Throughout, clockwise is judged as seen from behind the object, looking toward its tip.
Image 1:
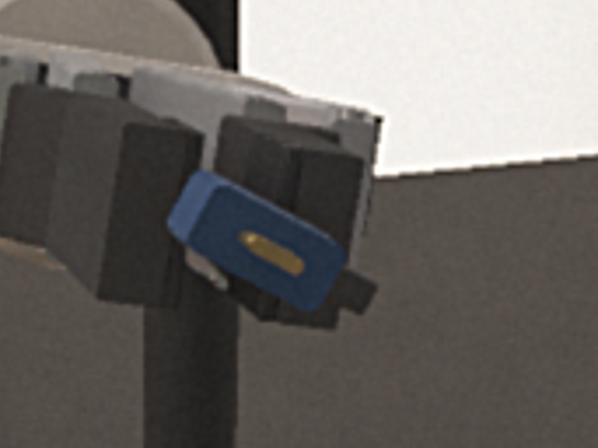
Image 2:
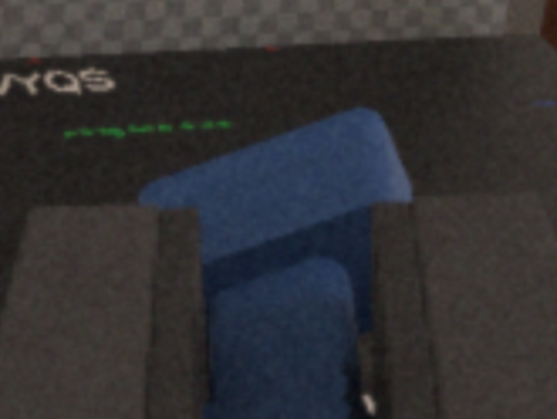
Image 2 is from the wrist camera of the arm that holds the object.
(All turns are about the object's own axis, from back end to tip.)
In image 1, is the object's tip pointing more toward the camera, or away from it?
Toward
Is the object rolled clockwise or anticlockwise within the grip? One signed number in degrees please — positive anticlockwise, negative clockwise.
+20
